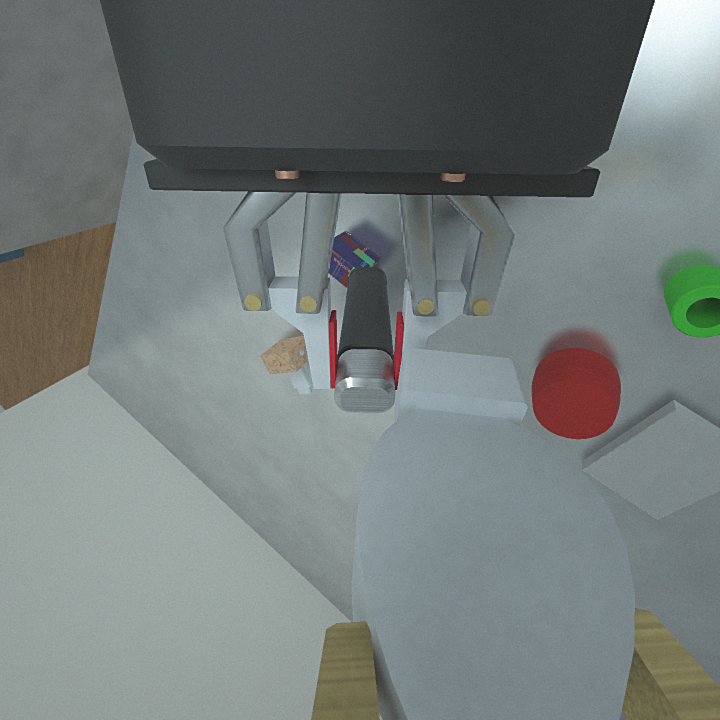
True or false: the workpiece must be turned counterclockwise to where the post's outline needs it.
True

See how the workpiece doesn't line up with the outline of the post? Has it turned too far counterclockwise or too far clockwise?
clockwise

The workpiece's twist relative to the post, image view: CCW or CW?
CW

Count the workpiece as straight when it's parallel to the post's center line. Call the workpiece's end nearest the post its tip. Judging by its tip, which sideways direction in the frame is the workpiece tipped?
Right

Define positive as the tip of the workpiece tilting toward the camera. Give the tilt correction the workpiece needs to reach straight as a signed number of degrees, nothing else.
-6.2

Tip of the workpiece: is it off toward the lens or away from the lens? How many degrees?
Toward the lens, 6.2°

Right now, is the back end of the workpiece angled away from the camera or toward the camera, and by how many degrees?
Away from the camera, 6.2 degrees

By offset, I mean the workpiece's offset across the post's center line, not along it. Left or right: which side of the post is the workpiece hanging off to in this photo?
right

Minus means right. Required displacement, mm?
24 mm

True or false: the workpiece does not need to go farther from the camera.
False

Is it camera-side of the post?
Yes.

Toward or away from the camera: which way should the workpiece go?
Away from the camera
